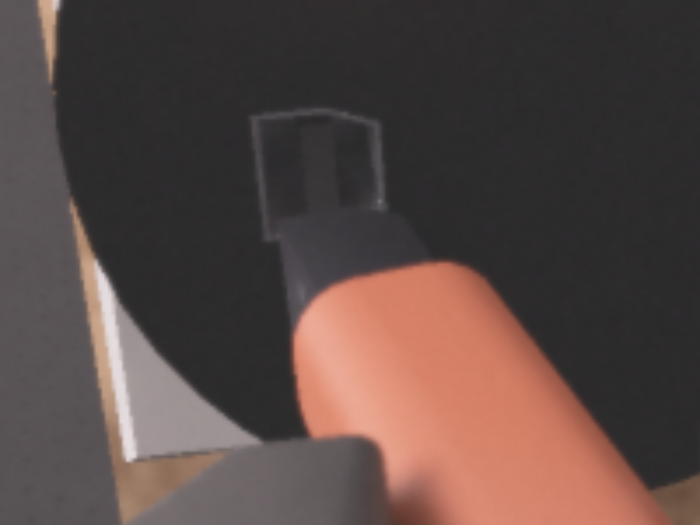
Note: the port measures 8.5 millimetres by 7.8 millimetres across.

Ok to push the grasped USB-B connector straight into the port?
Not yet. Tilt the grasped USB-B connector's rear end 10.2 degrees to the left, pivoting on its tip. Move the grasped USB-B connector 0.7 mm to the left and 1.5 mm away from the viewer. Then push it straight in.

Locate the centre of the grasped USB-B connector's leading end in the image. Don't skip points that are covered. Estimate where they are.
[345, 269]

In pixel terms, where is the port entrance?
[320, 172]

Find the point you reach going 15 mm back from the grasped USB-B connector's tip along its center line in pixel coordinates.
[413, 378]

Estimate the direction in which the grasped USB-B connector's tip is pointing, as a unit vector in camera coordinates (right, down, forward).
[-0.26, -0.39, 0.88]

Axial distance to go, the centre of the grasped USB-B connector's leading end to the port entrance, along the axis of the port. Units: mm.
18.7 mm

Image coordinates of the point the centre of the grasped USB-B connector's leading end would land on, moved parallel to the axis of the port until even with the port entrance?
[327, 151]

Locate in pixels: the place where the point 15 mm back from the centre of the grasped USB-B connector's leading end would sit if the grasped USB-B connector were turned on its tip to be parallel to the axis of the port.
[363, 390]
